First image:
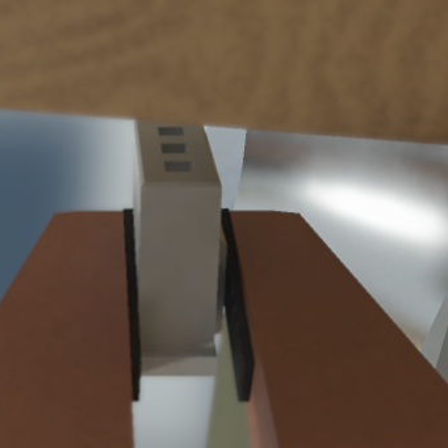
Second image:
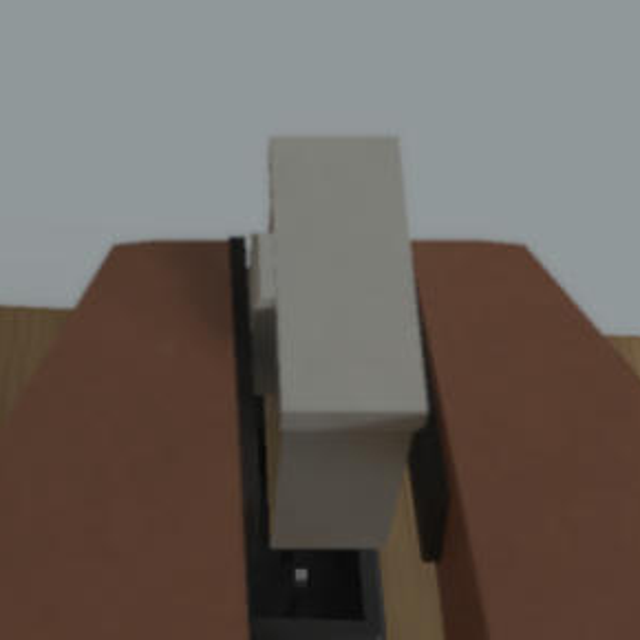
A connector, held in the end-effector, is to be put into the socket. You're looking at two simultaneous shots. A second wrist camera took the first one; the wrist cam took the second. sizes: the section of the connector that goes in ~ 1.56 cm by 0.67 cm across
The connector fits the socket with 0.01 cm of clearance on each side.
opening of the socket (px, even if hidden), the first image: (188, 79)
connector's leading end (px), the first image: (174, 148)
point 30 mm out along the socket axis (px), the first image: (149, 359)
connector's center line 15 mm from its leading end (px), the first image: (169, 295)
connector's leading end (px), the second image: (320, 428)
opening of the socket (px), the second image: (300, 501)
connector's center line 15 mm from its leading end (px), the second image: (339, 297)
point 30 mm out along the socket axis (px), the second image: (383, 197)
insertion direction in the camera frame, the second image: [-0.09, 0.69, 0.72]
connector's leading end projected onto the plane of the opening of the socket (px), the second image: (304, 489)
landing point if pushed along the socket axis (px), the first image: (184, 75)
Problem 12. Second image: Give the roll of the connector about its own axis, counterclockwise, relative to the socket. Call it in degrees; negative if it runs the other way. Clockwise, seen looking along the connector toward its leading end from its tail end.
0
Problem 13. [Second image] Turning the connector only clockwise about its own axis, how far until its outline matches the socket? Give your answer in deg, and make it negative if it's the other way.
0
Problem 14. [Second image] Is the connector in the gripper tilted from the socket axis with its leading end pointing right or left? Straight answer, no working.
right
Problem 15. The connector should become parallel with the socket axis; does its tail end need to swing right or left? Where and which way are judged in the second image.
right
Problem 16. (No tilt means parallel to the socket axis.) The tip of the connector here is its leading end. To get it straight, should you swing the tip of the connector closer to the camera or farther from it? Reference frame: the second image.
closer
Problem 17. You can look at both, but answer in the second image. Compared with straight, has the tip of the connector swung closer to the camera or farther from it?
farther
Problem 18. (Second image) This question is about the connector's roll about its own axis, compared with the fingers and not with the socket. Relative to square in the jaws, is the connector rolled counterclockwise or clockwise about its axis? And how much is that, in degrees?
0°
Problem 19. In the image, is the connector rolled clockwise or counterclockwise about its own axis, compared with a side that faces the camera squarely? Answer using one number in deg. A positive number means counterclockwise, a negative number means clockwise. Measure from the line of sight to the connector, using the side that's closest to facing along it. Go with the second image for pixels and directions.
+10
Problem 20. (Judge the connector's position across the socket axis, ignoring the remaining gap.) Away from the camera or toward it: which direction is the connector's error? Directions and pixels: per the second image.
Away from the camera.
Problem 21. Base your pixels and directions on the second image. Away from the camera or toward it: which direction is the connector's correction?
Toward the camera.
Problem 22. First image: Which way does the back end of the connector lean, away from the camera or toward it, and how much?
Toward the camera, 4 degrees.
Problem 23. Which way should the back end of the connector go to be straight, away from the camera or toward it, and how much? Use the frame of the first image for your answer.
Away from the camera, 4 degrees.
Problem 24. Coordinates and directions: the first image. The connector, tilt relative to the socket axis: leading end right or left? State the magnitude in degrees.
left, 6°
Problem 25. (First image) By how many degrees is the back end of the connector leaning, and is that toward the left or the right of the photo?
6°, toward the right.
